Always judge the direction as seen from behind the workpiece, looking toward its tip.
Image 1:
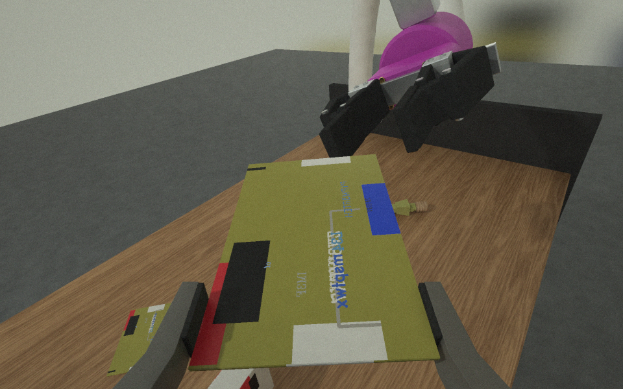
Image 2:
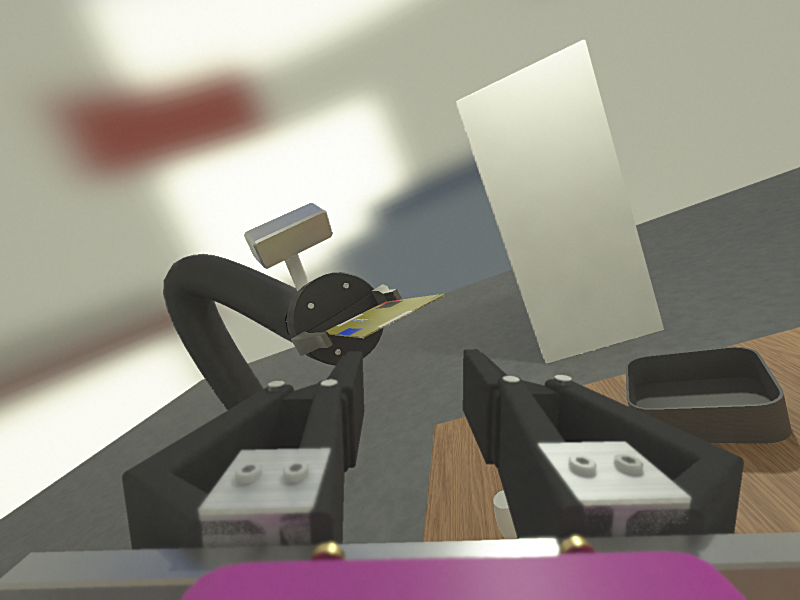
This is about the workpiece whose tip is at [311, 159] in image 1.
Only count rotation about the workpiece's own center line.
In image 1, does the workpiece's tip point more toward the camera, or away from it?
Away
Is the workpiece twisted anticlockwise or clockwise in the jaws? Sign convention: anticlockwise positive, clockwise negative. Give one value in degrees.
5
